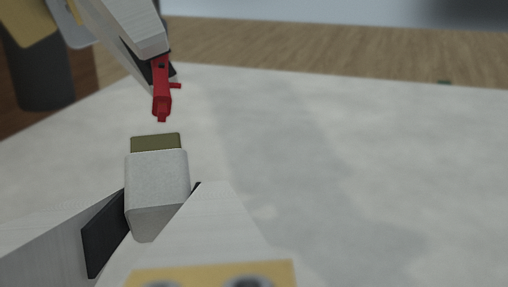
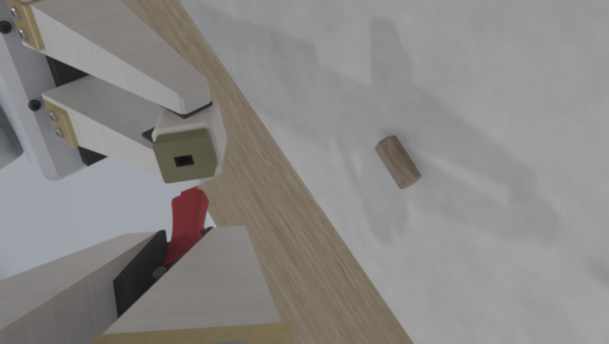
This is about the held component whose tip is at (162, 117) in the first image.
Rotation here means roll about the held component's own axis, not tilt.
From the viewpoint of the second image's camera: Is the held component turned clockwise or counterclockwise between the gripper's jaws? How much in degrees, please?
16° counterclockwise
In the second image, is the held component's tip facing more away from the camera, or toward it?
Away
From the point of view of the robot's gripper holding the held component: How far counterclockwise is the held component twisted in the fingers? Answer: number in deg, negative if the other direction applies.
16
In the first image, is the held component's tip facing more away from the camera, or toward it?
Toward
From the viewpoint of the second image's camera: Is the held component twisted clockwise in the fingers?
No
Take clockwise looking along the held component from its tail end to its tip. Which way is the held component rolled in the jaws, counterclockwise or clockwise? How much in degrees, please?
16° counterclockwise
